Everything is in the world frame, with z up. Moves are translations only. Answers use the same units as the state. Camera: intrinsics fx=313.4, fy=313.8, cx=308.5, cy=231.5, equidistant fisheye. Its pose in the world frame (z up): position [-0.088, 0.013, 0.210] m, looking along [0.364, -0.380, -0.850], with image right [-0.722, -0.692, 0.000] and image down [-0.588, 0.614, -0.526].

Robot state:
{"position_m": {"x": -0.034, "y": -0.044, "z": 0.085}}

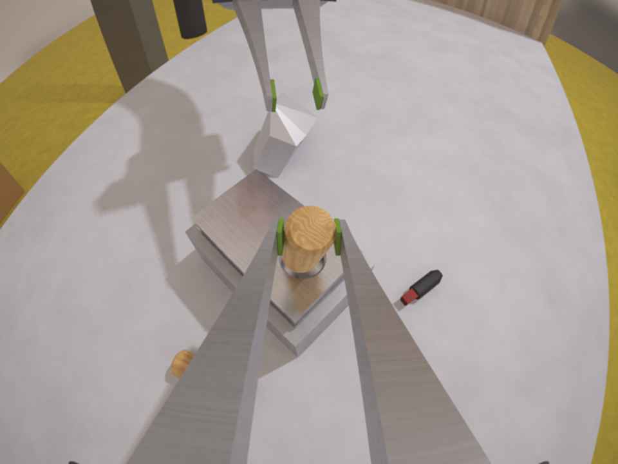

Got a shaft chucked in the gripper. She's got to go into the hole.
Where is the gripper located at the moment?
{"x": -0.034, "y": -0.044, "z": 0.085}
